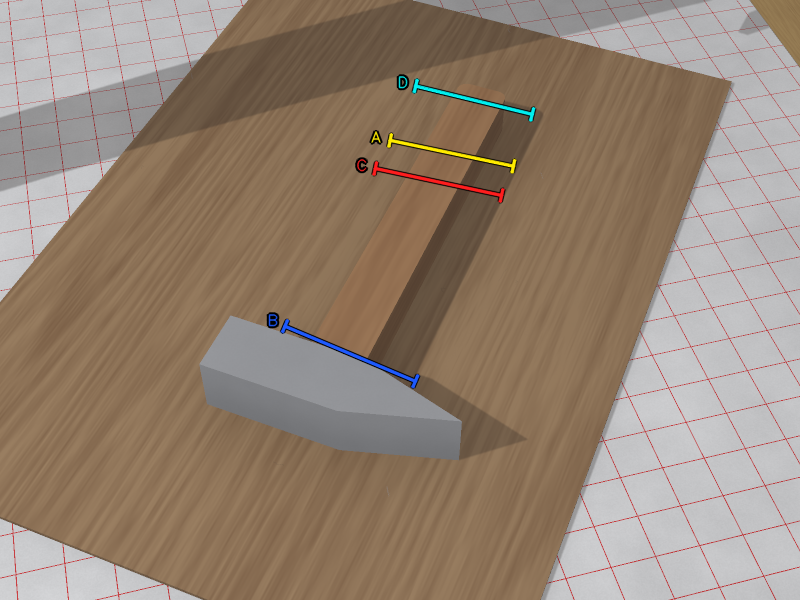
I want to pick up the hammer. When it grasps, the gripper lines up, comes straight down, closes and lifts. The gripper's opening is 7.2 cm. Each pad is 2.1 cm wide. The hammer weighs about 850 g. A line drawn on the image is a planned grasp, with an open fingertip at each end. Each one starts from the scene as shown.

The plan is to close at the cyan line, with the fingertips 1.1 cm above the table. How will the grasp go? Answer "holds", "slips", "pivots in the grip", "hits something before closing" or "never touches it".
pivots in the grip

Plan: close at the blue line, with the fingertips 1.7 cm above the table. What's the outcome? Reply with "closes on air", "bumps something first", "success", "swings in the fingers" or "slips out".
success

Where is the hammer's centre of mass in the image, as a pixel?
(324, 372)
